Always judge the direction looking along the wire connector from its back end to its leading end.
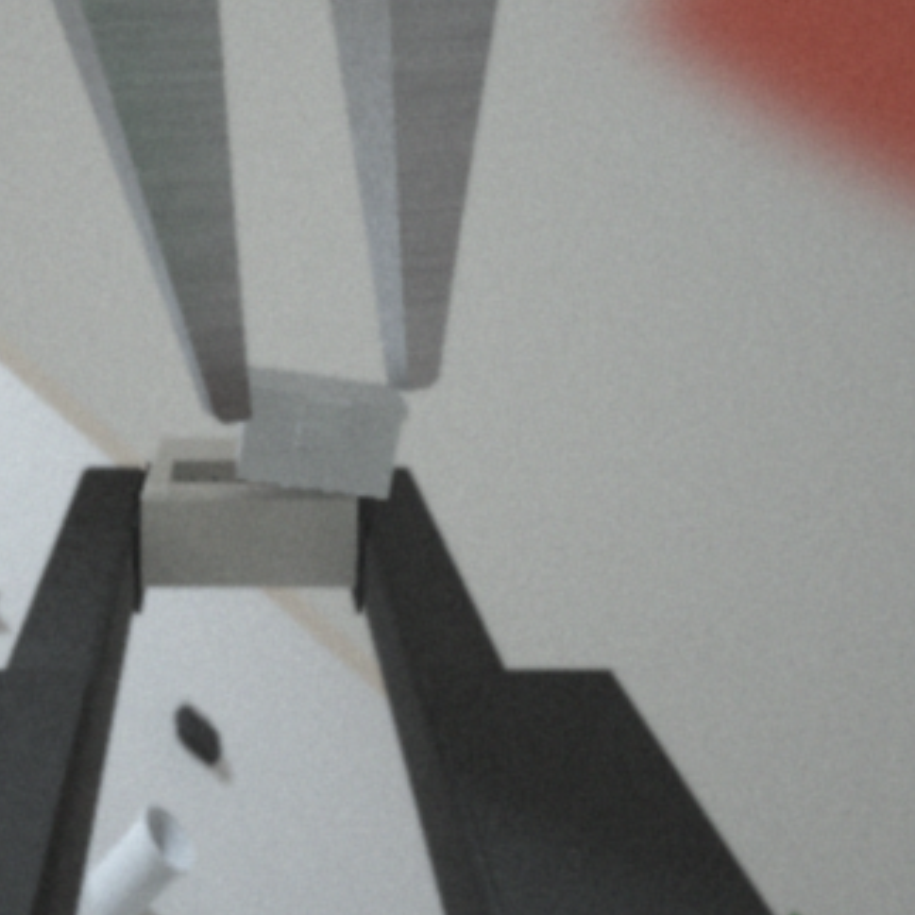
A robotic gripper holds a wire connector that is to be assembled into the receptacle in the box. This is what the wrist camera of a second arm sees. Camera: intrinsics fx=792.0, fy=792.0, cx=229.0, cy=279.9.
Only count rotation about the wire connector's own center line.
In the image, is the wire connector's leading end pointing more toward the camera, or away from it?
Away
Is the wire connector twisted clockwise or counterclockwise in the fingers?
Clockwise
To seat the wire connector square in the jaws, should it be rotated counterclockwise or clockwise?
Counterclockwise
